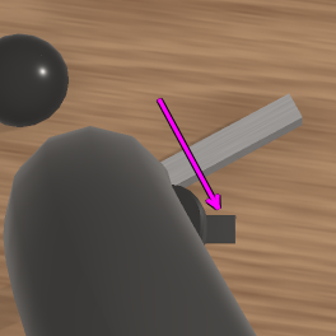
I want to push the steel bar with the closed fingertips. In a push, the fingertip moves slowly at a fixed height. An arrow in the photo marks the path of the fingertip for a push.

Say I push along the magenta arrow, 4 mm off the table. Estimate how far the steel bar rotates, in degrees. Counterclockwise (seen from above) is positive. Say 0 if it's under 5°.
47
